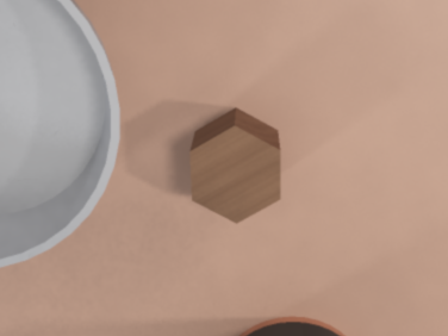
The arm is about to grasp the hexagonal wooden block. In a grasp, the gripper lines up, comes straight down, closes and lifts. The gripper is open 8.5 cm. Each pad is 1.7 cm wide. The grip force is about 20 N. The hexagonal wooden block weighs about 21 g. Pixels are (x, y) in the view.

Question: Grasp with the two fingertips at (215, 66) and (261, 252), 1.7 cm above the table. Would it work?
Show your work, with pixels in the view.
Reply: Way in: clear.
The fingers overlap it by 1.3 cm from their tips.
Width at the pads: 4.0 cm
Once gripped, the pads press on it head-on.
Weight: about 21 g
Center of mass: (236, 164), 0.1 cm horizontally from the middle of where it's gripped
The pads can hold that.
Answer: Yes.
